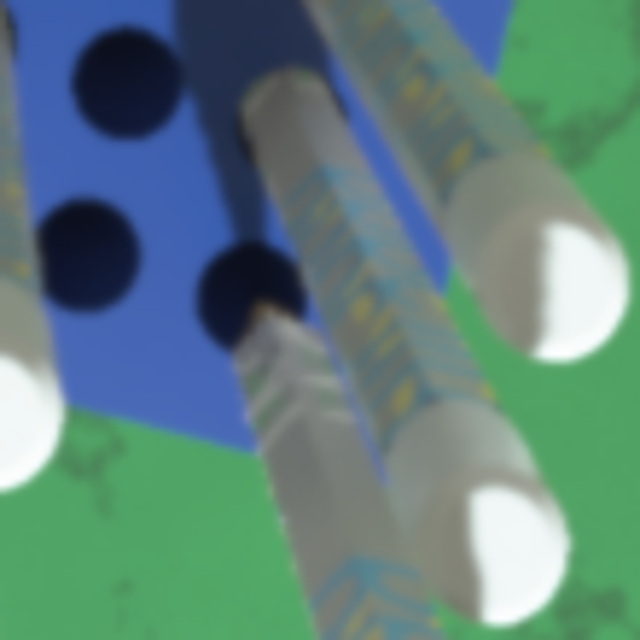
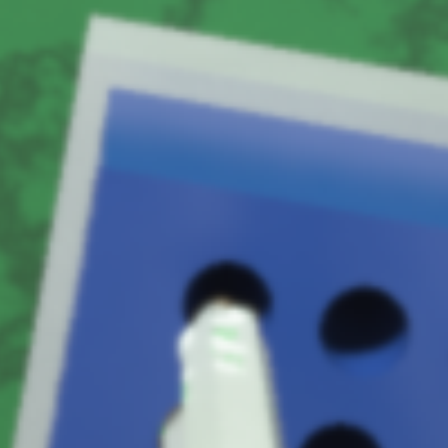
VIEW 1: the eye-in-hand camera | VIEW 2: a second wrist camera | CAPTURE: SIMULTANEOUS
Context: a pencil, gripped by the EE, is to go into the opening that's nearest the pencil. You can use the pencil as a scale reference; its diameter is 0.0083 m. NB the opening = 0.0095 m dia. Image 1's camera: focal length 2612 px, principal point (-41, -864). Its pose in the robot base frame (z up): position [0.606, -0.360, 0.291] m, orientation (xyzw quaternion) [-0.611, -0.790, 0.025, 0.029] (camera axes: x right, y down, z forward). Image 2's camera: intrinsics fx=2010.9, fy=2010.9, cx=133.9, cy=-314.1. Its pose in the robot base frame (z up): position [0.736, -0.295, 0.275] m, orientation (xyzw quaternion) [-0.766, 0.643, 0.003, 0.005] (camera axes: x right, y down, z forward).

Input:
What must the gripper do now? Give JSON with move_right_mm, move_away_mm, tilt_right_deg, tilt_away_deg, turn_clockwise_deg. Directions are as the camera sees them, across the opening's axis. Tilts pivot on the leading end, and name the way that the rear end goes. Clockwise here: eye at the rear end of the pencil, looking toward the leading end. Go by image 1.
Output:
{"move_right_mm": -0.6, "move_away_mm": -0.6, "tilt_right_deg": 0, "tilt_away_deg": 0, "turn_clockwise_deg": 0}
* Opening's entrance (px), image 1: (251, 299)
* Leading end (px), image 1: (260, 305)
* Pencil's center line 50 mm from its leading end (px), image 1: (363, 595)
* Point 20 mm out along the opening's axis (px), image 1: (285, 397)
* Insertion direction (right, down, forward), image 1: [-0.02, 0.08, 1.00]
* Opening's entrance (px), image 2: (227, 306)
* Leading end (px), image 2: (220, 303)
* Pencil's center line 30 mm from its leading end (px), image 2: (231, 407)
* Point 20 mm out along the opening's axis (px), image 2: (235, 372)
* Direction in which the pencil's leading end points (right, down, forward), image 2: [0.01, 0.00, 1.00]
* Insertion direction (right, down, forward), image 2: [0.01, 0.00, 1.00]
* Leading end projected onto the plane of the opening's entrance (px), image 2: (220, 303)
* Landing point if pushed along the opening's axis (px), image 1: (260, 304)
